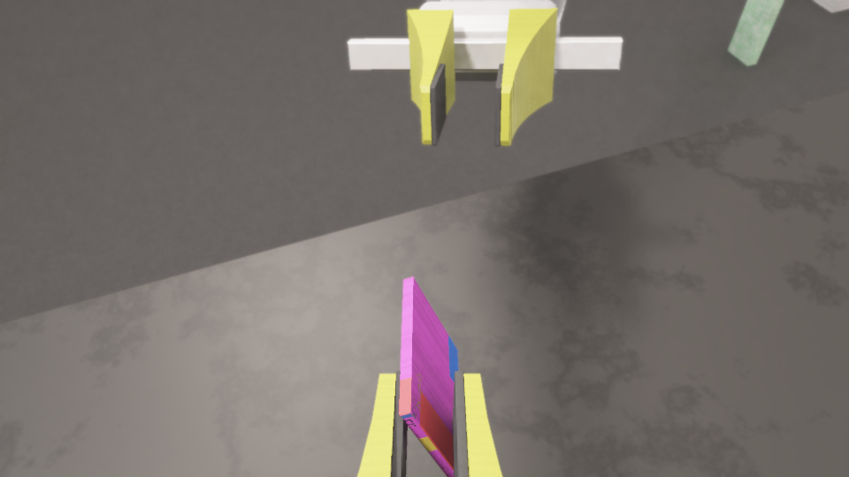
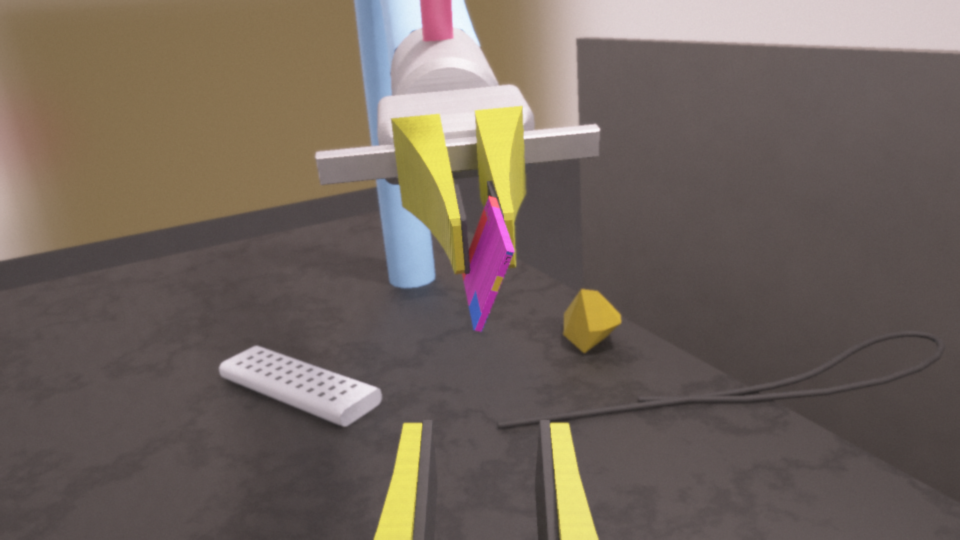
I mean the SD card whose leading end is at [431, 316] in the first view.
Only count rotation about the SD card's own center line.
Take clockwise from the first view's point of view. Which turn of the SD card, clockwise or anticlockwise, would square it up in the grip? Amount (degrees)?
clockwise, 23°
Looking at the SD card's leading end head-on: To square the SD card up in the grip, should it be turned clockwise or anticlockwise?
anticlockwise
